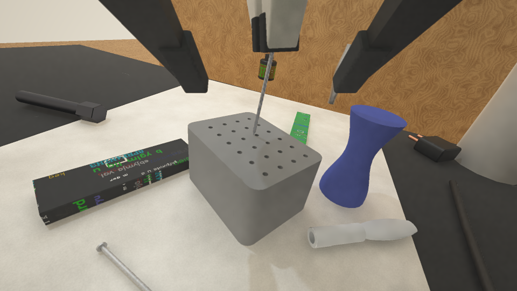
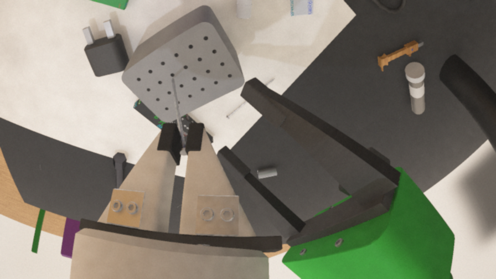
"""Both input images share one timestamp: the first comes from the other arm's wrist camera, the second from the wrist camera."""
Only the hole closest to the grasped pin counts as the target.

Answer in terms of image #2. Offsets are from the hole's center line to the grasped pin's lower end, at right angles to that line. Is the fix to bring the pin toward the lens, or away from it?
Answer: Toward the lens, 2.4 mm.
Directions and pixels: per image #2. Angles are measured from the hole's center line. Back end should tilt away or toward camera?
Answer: away
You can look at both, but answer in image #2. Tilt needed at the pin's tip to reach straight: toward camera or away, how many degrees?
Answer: Toward, 3.6°
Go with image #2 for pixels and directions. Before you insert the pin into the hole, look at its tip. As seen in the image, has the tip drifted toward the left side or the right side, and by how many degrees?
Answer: The left side, 9.0 degrees
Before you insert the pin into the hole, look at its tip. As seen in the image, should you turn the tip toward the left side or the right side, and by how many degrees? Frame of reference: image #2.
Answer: The right side, 9.0 degrees
